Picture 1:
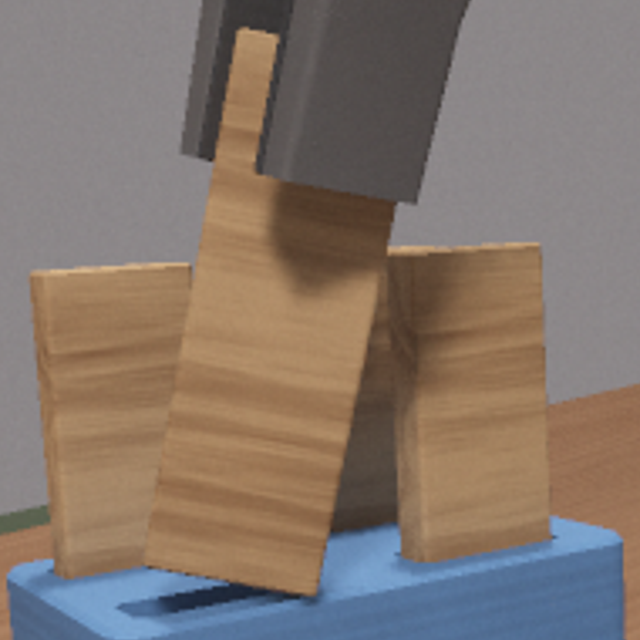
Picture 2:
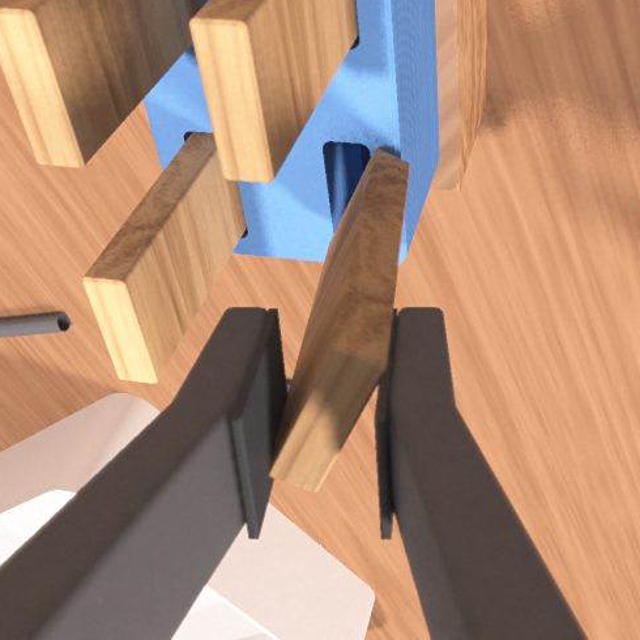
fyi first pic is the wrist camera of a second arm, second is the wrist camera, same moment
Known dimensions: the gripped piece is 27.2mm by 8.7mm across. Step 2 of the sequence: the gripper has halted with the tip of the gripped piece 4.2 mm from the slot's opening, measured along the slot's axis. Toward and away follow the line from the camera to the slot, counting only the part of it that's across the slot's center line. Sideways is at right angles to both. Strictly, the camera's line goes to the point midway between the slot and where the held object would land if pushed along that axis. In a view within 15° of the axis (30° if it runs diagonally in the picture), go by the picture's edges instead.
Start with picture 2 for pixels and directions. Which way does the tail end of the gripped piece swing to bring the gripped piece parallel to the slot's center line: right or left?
Left

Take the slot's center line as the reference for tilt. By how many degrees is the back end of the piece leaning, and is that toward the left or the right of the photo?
4°, toward the right.

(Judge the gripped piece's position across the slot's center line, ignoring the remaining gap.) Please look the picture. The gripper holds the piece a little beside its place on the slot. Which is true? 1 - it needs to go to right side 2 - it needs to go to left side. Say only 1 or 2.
2

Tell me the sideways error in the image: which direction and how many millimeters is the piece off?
Right, 4.3 mm

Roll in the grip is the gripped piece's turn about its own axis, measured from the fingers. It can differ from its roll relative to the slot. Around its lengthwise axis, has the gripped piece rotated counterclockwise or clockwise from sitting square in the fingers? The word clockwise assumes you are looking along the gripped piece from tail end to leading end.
Clockwise

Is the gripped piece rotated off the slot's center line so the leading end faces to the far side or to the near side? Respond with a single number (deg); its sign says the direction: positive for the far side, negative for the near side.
+14

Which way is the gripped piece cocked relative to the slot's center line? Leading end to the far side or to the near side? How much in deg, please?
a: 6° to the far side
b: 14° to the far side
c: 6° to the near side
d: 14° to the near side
b

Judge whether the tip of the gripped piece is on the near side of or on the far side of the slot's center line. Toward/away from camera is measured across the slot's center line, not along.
Near side

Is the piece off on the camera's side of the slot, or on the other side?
the camera's side

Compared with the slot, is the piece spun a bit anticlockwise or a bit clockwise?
clockwise

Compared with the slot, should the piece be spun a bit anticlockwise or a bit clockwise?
anticlockwise
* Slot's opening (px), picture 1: (211, 596)
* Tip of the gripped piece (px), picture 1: (230, 575)
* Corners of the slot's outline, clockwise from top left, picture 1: (111, 605), (277, 574), (309, 586), (137, 620)
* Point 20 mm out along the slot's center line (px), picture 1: (202, 472)
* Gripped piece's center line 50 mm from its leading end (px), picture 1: (290, 259)
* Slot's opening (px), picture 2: (351, 197)
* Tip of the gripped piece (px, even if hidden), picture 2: (368, 205)
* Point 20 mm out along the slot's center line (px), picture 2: (327, 249)
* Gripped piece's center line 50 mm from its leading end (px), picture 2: (345, 318)
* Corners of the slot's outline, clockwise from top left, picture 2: (321, 140), (369, 144), (379, 250), (335, 246)
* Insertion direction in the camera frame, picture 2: [0.18, -0.65, 0.74]
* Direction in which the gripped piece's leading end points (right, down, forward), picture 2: [0.01, -0.50, 0.86]
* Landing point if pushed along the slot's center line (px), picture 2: (373, 195)
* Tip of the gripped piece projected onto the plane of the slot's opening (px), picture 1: (231, 601)

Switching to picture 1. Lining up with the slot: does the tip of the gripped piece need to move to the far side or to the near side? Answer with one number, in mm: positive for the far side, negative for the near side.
+4.3
